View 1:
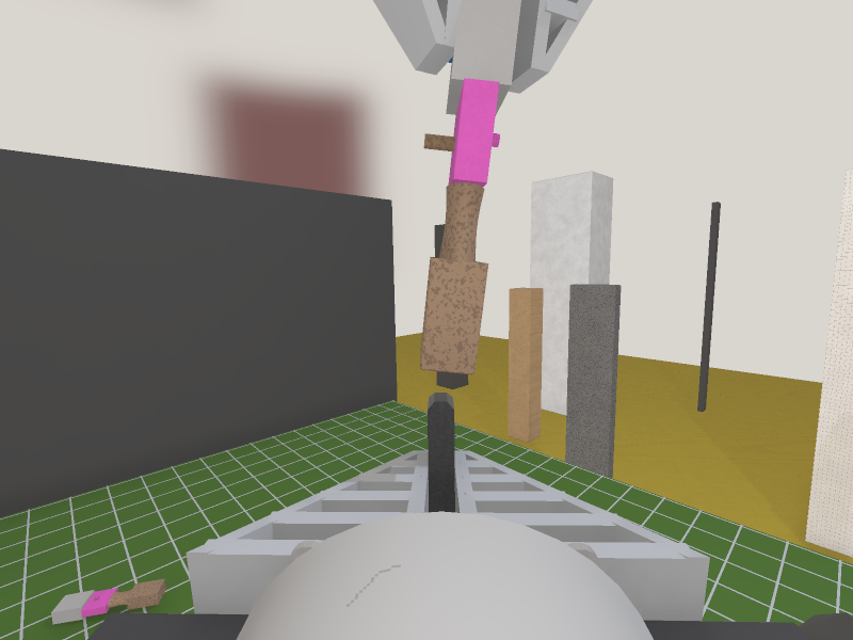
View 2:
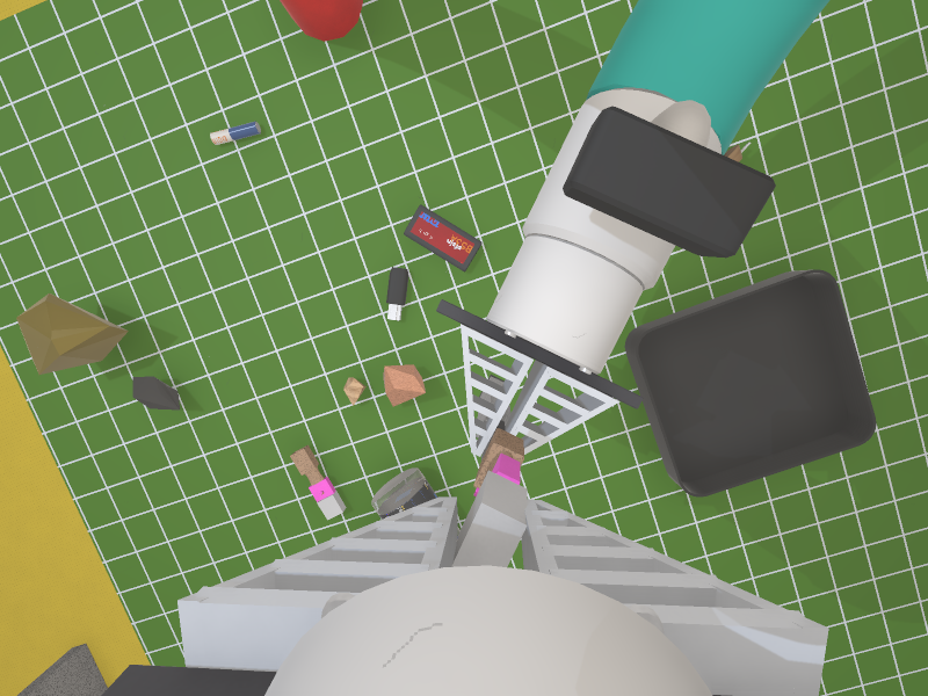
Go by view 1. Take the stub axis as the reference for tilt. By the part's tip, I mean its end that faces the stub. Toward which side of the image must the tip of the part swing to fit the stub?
Right
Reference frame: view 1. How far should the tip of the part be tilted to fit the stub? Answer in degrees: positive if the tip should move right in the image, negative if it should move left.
+7°
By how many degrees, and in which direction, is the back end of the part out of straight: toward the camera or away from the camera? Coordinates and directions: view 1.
5°, toward the camera
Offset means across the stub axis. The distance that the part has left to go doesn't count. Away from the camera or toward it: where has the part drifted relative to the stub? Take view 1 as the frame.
Toward it
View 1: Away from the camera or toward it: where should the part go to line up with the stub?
Away from it
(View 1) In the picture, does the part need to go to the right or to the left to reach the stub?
It needs to go to the left.
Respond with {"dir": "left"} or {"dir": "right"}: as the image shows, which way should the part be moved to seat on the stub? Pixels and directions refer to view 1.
{"dir": "left"}
